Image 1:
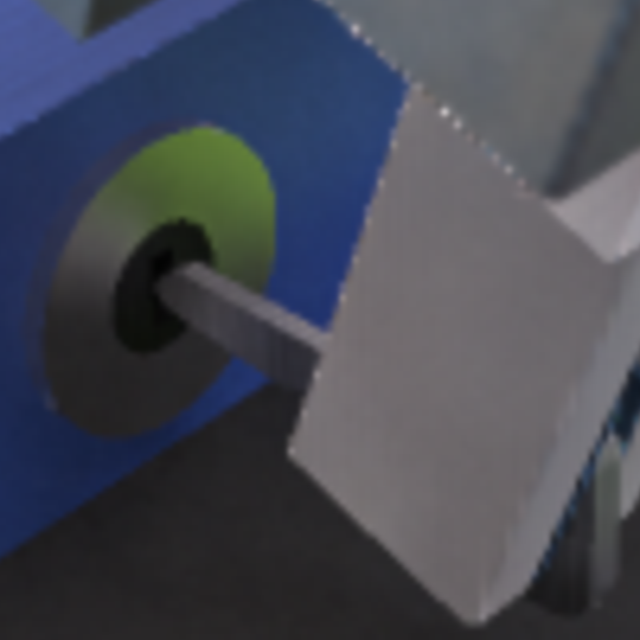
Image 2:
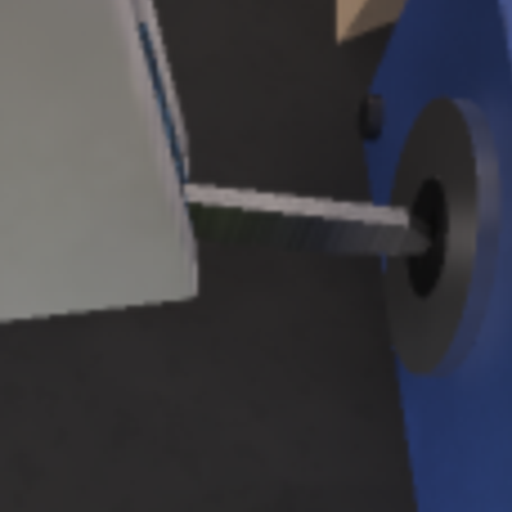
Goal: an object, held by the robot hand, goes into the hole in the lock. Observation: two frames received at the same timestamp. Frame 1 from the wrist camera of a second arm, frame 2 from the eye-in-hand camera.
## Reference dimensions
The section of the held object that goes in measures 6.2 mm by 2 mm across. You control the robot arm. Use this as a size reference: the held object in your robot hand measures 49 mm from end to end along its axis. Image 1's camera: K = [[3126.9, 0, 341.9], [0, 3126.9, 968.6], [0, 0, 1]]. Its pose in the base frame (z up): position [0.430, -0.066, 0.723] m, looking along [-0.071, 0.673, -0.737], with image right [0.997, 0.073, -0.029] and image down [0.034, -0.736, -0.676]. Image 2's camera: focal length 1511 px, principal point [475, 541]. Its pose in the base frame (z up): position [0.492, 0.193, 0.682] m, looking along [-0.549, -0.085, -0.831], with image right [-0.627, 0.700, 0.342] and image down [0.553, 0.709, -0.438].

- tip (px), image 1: [166, 284]
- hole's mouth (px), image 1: [162, 287]
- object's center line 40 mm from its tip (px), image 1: [517, 479]
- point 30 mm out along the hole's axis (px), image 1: [422, 430]
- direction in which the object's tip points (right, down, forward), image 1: [-0.72, -0.49, 0.49]
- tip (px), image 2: [426, 239]
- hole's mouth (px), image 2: [427, 238]
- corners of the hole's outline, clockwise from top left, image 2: [436, 206], [439, 228], [418, 269], [414, 247]
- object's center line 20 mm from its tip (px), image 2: [231, 218]
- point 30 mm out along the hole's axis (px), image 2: [128, 208]
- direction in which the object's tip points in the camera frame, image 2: [0.93, 0.03, 0.37]
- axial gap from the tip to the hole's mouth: 0 mm
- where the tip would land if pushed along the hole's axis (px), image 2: [428, 239]
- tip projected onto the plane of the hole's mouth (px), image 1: [165, 283]
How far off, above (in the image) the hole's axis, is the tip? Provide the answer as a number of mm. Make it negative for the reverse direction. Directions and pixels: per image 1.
0
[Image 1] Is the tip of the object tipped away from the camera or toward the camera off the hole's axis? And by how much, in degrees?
0°
